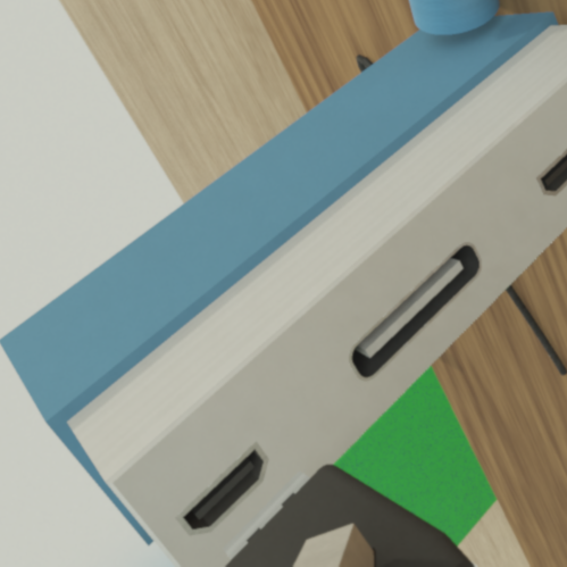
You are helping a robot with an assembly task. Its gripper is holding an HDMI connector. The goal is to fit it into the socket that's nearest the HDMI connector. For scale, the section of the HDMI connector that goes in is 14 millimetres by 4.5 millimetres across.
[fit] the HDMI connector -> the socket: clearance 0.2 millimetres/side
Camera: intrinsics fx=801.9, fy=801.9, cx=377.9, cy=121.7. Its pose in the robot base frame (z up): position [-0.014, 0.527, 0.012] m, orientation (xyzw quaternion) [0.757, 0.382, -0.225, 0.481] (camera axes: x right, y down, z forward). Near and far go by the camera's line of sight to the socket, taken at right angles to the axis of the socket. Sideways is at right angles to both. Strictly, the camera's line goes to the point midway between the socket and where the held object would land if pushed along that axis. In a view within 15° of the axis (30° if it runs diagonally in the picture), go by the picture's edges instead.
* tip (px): [270, 519]
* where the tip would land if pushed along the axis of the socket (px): [219, 465]
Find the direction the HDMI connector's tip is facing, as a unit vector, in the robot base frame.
[-0.15, -0.99, 0.01]
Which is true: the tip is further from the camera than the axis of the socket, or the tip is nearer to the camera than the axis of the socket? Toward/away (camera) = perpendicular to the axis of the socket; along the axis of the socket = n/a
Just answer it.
nearer
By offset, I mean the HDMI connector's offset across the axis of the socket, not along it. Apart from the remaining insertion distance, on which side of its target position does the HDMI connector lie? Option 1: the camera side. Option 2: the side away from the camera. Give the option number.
1
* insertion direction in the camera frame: [-0.56, -0.06, 0.83]
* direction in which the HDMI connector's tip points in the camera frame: [-0.45, 0.13, 0.88]
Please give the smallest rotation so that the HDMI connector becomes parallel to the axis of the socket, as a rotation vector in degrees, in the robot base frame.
[0, 0, -13]
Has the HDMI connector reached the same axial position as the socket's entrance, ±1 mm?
no
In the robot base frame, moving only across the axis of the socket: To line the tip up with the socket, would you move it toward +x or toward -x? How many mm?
+x, 4.4 mm
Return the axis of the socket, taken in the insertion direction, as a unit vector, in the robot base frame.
[-0.37, -0.93, 0.00]
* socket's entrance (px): [227, 492]
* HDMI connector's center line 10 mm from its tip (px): [296, 544]
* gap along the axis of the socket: 18.1 mm
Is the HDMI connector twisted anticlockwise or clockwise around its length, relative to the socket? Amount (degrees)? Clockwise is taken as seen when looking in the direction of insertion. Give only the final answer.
anticlockwise, 1°
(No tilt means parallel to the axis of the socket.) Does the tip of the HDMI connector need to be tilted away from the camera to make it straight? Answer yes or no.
no
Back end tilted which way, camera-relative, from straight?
Toward the camera.
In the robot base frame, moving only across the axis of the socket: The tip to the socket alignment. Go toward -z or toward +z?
+z
